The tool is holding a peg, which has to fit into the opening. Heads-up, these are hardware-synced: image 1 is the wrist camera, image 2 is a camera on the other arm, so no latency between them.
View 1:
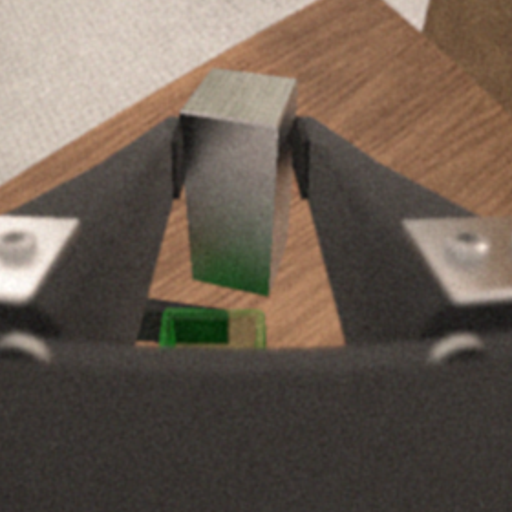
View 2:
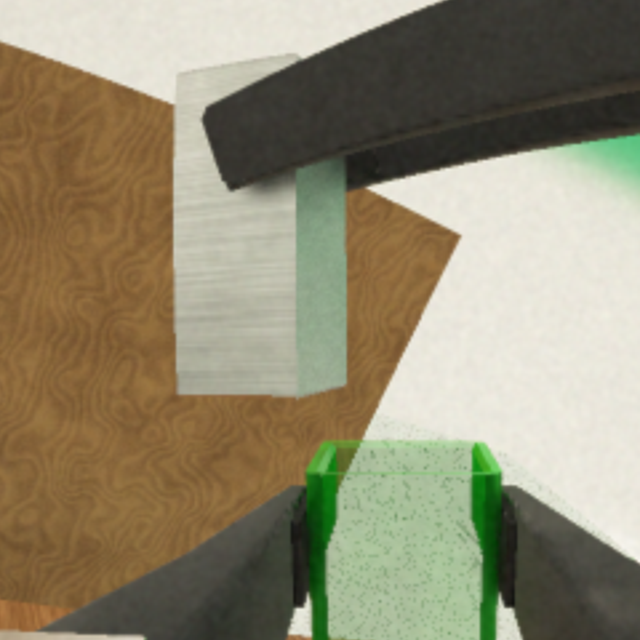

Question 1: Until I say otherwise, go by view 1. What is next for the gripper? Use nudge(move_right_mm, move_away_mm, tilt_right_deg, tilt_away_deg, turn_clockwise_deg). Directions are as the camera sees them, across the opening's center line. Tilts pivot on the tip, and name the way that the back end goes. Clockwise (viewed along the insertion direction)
nudge(-9.3, -24.8, 0, 0, -16)
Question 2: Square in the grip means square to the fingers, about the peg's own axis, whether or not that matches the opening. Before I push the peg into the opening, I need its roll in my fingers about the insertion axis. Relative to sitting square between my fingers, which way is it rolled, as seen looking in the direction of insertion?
Clockwise
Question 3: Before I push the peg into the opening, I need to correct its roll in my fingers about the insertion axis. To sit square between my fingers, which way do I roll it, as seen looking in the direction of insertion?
Counterclockwise
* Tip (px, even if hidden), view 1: [241, 262]
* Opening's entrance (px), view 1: [212, 350]
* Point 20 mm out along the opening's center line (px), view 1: [209, 307]
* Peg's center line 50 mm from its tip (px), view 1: [241, 122]
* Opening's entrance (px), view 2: [404, 455]
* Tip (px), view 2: [265, 391]
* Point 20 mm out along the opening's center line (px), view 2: [404, 338]
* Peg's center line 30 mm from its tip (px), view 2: [262, 226]
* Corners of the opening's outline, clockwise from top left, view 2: [336, 443], [471, 443], [485, 470], [322, 470]
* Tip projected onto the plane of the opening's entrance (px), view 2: [266, 447]
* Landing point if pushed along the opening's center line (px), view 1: [241, 284]
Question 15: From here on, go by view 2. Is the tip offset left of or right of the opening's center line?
Left
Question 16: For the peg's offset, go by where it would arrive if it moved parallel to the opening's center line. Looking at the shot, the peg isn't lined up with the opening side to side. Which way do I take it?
Right
